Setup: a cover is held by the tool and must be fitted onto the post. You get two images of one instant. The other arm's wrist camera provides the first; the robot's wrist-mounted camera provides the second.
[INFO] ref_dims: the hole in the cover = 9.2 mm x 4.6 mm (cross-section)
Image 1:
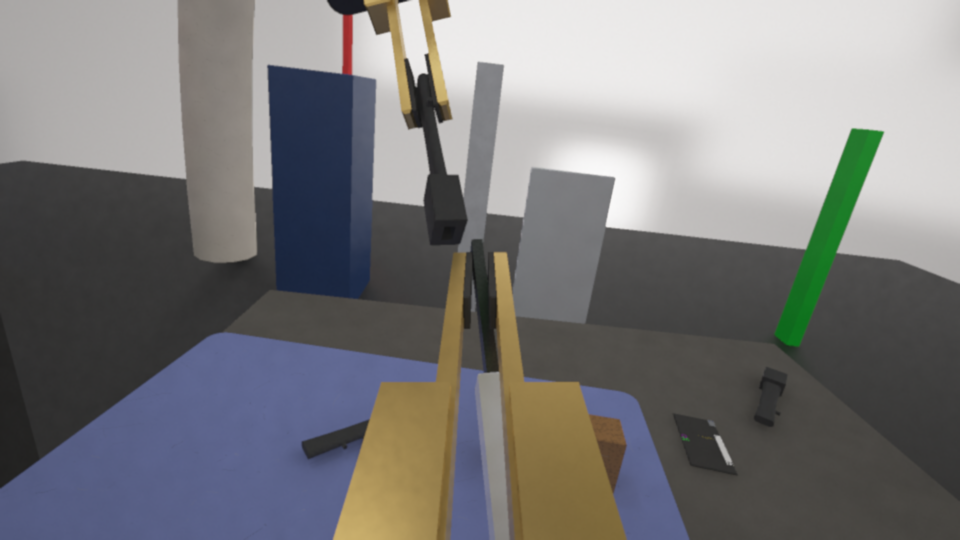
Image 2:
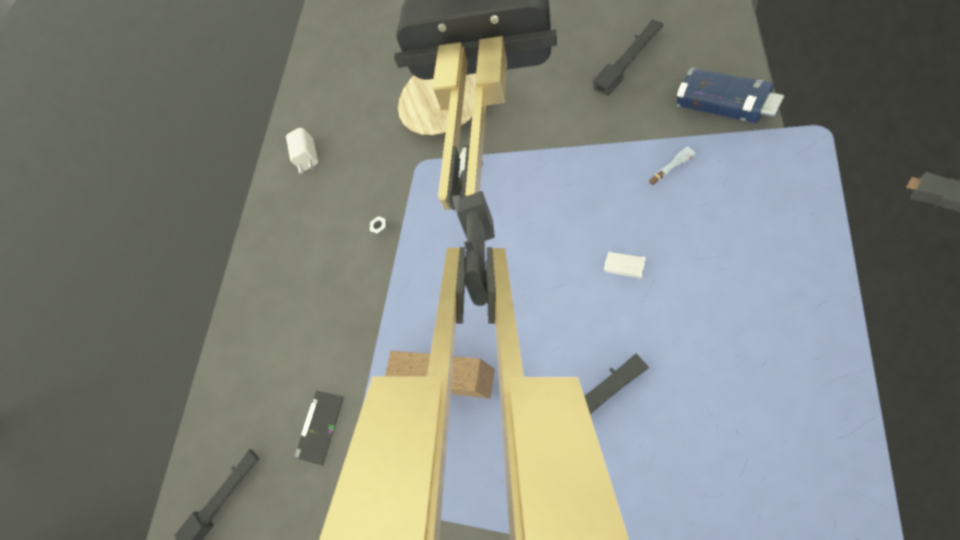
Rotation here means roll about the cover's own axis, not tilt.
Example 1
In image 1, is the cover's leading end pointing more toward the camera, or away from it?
toward

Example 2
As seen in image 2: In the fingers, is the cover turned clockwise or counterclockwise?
counterclockwise

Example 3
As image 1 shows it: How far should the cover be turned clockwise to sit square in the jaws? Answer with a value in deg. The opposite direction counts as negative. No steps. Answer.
-20

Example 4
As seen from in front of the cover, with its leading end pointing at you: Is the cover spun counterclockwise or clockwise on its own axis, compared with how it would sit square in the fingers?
clockwise

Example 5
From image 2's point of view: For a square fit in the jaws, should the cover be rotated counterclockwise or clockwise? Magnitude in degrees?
clockwise, 20°
